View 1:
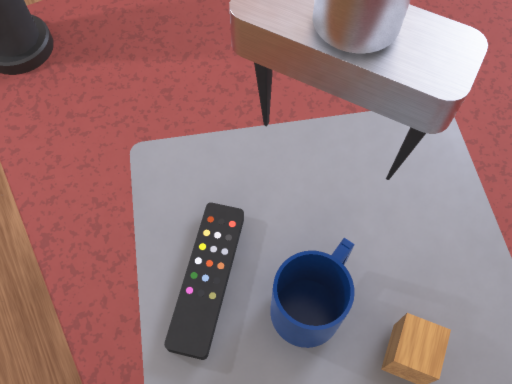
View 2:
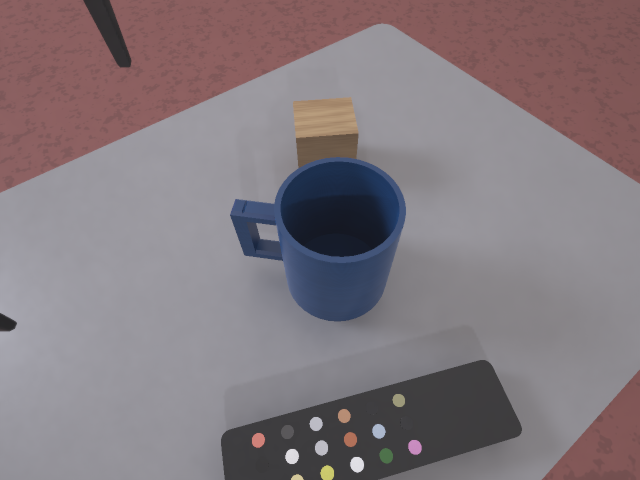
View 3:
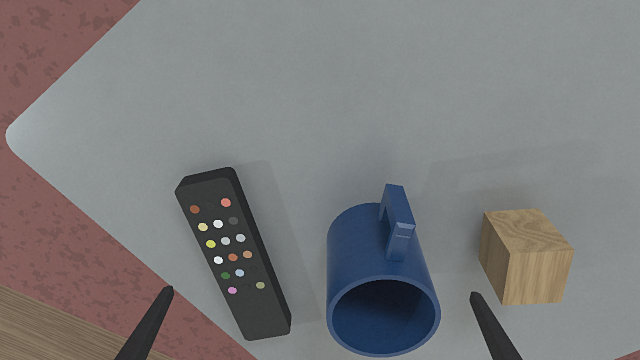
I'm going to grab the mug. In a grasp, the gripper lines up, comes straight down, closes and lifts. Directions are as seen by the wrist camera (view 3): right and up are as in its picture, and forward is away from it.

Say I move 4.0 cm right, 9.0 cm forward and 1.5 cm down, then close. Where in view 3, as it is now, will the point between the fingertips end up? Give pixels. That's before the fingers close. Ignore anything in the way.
(388, 275)

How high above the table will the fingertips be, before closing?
8.1 cm

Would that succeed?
No.

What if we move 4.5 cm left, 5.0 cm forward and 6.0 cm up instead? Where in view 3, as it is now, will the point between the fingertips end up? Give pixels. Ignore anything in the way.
(229, 142)

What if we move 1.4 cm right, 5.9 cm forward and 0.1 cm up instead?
(348, 259)
